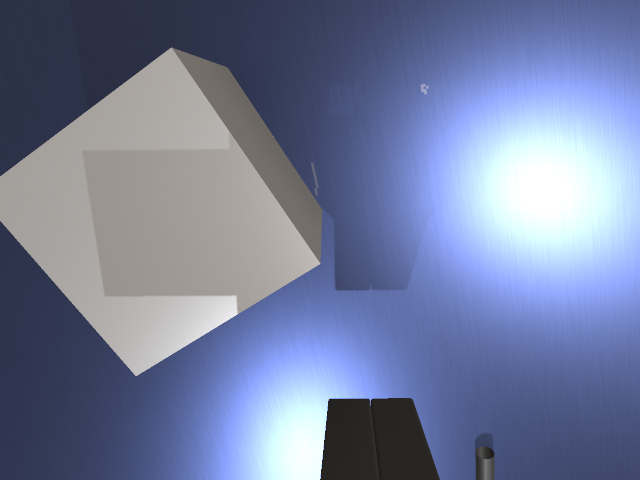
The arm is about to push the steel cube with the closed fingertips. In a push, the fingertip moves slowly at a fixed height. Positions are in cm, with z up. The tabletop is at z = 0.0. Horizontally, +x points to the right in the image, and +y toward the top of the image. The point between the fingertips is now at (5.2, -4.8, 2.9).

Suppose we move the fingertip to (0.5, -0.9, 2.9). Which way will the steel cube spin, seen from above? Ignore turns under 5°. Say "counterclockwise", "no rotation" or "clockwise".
clockwise

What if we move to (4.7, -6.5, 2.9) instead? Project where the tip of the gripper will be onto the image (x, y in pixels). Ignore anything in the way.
(347, 475)

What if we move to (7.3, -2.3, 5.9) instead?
(525, 412)

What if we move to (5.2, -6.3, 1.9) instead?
(364, 441)
